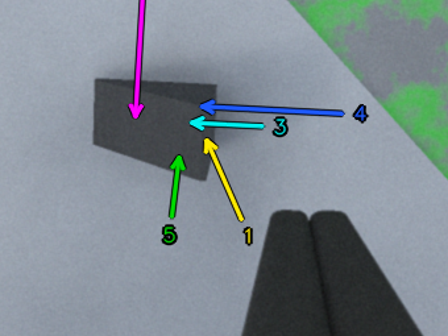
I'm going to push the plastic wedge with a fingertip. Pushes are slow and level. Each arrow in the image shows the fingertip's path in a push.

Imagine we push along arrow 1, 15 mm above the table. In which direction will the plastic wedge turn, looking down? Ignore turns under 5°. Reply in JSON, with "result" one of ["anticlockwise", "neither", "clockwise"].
{"result": "anticlockwise"}
